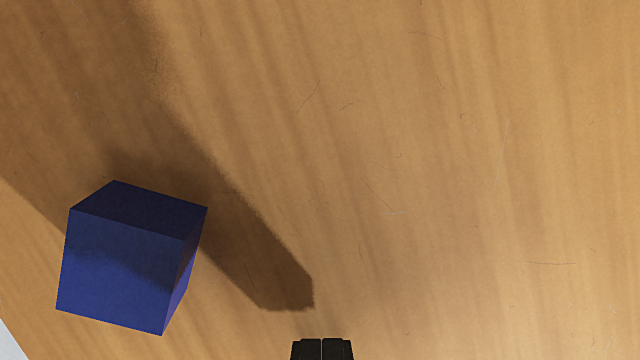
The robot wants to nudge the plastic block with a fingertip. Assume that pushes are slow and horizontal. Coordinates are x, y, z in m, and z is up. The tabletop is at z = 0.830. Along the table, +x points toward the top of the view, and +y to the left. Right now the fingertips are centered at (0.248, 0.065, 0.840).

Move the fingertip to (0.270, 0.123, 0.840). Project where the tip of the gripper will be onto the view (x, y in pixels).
(149, 302)

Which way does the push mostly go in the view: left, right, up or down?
left

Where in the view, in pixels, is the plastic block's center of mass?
(136, 254)

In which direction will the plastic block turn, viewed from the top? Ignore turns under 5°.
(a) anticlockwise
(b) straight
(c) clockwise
c

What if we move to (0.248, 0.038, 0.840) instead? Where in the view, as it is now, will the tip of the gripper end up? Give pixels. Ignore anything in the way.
(397, 353)

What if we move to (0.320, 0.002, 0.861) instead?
(572, 180)
